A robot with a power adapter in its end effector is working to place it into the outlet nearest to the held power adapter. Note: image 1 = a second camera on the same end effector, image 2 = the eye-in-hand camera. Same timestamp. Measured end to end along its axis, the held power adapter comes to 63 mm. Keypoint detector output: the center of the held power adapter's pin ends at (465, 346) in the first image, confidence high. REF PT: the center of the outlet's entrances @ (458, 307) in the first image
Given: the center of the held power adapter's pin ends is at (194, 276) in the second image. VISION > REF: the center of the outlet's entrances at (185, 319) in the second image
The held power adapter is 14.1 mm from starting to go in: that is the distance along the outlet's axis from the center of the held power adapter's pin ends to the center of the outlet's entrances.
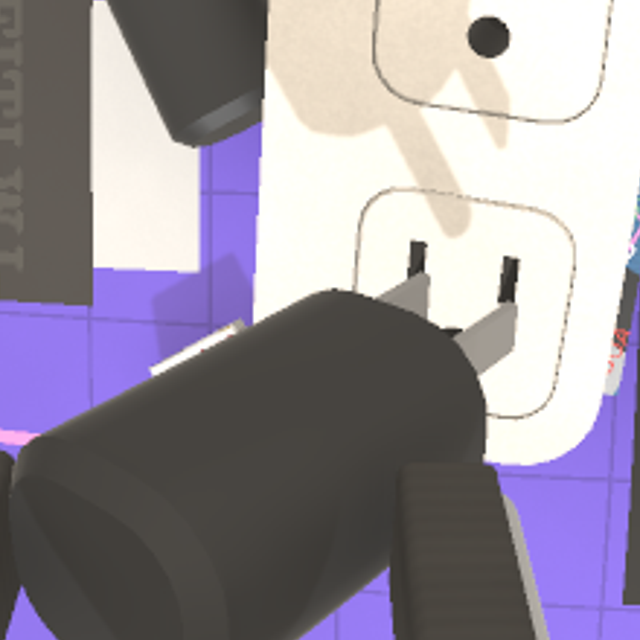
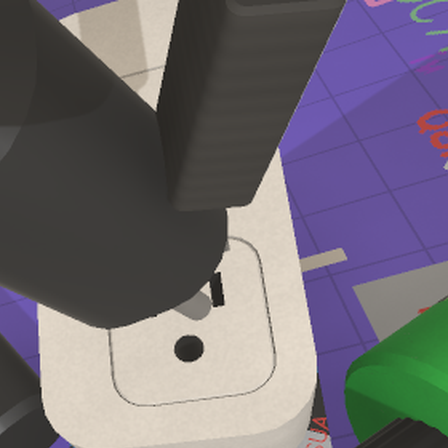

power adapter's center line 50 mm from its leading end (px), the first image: (188, 529)
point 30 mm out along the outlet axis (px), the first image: (410, 415)
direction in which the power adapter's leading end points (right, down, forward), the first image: [0.64, -0.26, 0.72]
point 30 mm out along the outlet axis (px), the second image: (162, 245)
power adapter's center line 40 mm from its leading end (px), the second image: (48, 181)
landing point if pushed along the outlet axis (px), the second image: (202, 308)
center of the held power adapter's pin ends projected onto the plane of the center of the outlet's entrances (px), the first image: (483, 299)
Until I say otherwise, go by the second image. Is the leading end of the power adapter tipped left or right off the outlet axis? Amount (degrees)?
right, 22°
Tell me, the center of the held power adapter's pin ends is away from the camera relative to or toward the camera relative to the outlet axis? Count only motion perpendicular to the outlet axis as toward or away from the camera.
away
